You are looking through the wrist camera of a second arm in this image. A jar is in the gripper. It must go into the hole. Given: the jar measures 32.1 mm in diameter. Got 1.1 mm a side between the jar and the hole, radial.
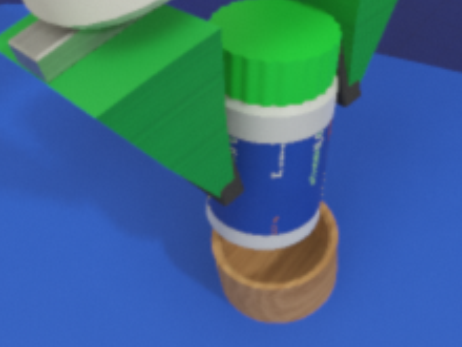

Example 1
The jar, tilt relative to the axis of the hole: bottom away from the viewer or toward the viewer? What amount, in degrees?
toward, 8 degrees

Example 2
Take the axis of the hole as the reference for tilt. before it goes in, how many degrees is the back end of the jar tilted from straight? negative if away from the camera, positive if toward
-8°

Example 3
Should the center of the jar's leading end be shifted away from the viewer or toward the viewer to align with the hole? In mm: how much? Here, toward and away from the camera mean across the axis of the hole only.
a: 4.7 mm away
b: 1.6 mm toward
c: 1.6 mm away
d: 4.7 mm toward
a

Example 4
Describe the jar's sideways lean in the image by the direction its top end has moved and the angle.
Right, 7°

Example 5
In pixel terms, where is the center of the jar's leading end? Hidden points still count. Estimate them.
(262, 212)

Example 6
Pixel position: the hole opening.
(274, 234)

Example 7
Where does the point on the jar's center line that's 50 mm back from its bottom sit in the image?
(271, 64)

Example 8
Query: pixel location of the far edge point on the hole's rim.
(269, 191)

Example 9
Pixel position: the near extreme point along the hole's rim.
(280, 281)

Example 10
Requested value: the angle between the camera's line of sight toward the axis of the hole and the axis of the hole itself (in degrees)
34 degrees

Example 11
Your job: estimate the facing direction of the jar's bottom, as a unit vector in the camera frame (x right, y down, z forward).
[-0.09, 0.59, 0.80]

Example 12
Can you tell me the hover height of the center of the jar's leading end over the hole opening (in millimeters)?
18.8 mm

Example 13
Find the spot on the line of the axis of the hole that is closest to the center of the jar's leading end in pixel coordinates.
(270, 198)

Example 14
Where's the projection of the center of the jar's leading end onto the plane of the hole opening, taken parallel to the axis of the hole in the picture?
(267, 247)
